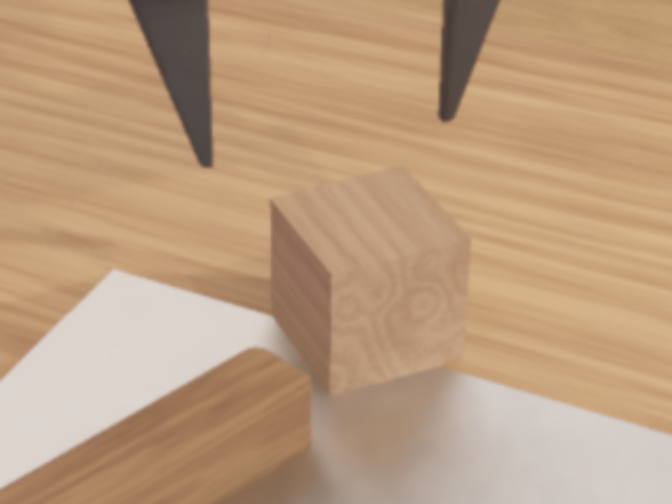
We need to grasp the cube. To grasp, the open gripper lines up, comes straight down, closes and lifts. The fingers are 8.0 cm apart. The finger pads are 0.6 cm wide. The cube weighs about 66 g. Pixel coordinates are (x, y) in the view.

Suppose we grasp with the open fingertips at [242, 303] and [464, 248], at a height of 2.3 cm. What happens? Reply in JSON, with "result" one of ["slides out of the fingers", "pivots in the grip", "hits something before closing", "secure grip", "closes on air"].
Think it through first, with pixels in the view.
Way in: clear.
The fingers overlap it by 2.5 cm from their tips.
Width at the pads: 4.7 cm
Once gripped, the pads press on it head-on.
Weight: about 66 g
Center of mass: [366, 278], 0.5 cm horizontally from the middle of where it's gripped
The pads can hold that.
Answer: {"result": "secure grip"}
